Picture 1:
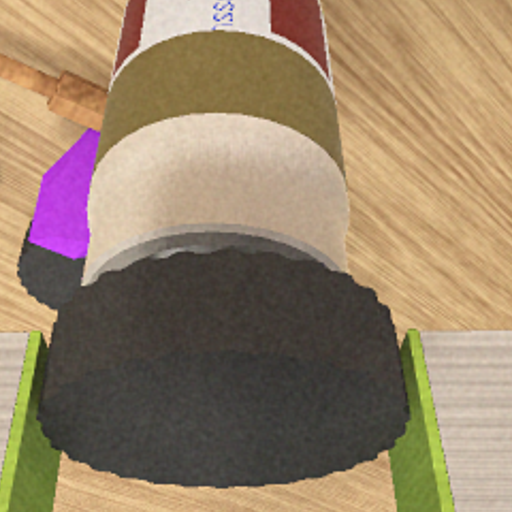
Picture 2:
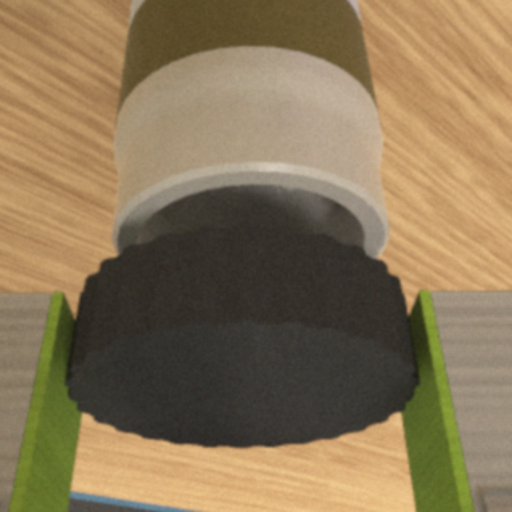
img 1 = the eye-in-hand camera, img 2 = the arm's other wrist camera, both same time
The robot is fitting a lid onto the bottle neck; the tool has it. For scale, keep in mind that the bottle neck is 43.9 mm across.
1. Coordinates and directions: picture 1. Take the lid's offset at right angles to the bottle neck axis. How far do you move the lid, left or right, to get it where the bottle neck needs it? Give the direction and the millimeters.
1 mm left
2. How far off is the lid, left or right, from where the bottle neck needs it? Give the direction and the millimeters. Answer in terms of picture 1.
1 mm right
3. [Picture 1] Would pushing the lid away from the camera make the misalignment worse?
No
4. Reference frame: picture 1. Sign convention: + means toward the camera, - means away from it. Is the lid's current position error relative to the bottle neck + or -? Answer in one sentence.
The error is +.
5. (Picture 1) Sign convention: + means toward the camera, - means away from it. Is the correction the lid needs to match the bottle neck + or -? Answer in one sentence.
The correction is -.
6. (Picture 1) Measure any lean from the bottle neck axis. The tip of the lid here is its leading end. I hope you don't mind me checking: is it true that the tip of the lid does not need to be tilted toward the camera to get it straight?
Yes
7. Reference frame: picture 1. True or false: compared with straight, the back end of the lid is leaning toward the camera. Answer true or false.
false
